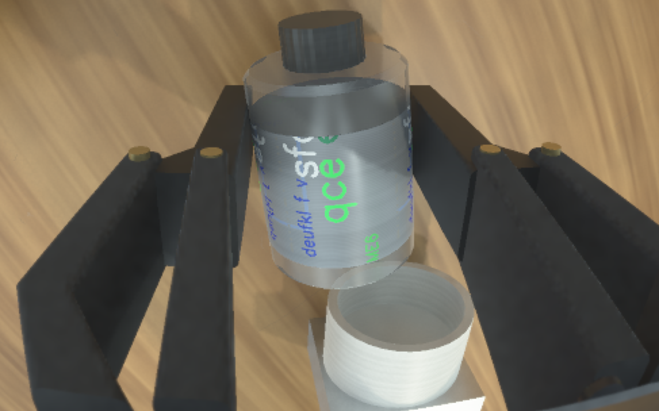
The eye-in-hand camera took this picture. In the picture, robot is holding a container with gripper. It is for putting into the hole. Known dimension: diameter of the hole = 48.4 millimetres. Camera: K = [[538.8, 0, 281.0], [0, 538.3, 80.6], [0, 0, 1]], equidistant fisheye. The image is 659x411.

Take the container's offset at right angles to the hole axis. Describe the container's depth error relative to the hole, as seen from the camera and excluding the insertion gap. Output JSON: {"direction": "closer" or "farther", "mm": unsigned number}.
{"direction": "closer", "mm": 13}
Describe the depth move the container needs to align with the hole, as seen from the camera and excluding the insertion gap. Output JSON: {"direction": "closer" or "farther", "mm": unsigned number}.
{"direction": "farther", "mm": 13}
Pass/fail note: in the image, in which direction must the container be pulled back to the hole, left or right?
Right
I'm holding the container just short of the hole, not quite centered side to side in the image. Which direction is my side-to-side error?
Leftward.
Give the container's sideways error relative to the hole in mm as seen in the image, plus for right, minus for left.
-23 mm
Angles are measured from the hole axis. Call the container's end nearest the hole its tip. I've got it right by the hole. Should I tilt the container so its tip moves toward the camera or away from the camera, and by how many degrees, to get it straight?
Tip toward the camera, 4°
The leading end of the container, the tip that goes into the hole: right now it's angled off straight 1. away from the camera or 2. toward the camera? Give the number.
1
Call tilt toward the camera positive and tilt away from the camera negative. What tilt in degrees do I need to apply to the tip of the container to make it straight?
+4°
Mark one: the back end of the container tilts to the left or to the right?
left
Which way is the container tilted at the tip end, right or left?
Right
